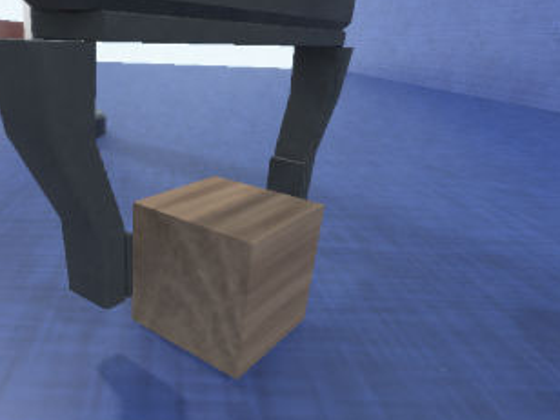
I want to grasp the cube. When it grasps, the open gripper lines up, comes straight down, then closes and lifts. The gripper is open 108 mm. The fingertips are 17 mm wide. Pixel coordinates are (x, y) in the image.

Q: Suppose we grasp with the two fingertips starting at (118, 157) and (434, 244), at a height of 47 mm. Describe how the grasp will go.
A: The fingers miss it, and close on air.
